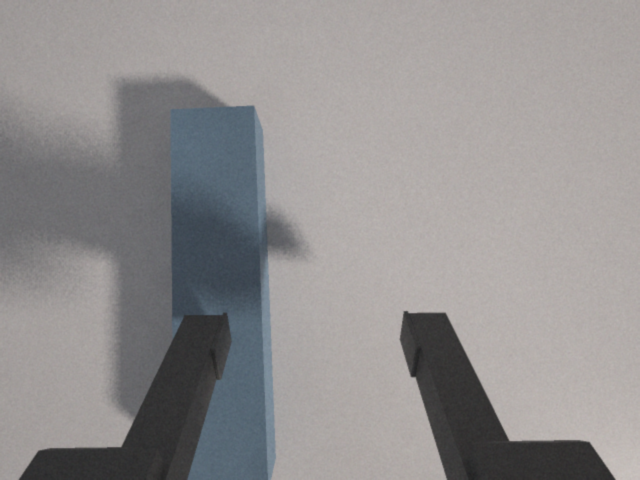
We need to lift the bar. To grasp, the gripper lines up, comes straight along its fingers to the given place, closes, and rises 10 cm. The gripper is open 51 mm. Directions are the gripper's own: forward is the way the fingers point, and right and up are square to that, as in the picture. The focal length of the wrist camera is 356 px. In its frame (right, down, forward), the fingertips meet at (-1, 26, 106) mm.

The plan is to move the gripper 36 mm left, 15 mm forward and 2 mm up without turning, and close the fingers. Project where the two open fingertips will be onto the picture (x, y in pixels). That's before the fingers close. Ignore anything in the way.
(129, 291) and (285, 290)

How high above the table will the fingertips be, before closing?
19 mm

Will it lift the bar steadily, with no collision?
Yes.
